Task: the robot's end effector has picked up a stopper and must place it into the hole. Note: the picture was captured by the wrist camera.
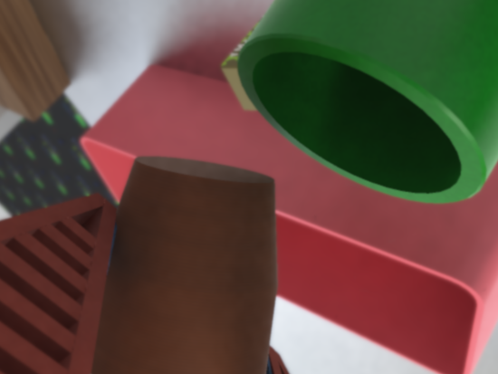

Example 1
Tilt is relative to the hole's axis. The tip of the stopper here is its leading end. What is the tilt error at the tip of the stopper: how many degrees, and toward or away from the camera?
22° toward the camera
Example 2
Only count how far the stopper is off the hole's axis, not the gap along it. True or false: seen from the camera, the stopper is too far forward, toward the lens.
False
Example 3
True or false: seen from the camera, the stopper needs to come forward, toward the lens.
True
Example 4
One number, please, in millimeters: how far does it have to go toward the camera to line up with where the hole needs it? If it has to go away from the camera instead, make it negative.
+17.6 mm
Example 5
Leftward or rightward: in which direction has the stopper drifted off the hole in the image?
Leftward
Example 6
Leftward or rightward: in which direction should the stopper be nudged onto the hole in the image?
Rightward
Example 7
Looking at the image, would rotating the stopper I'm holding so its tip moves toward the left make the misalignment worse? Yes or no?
Yes
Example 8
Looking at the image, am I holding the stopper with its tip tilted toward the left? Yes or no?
Yes
